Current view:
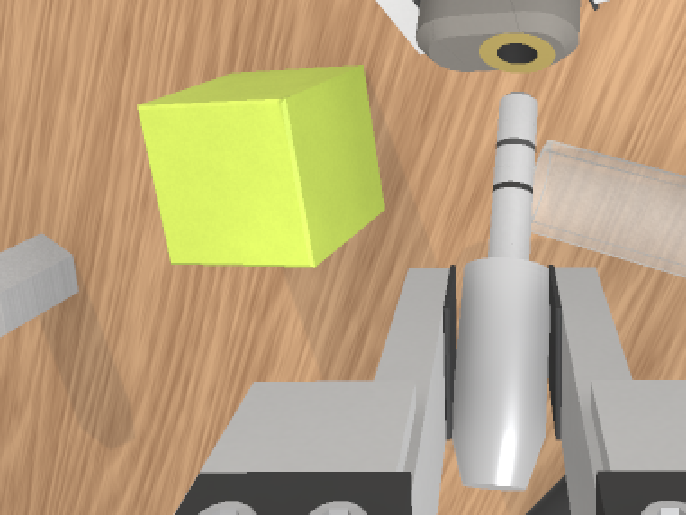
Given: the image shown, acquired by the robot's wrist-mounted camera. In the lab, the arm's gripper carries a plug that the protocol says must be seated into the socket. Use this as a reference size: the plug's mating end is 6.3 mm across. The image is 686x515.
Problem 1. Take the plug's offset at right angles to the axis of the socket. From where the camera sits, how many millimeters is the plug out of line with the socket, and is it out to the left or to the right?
0.8 mm, to the right

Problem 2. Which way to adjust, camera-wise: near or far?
Near.

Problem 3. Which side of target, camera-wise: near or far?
Far.
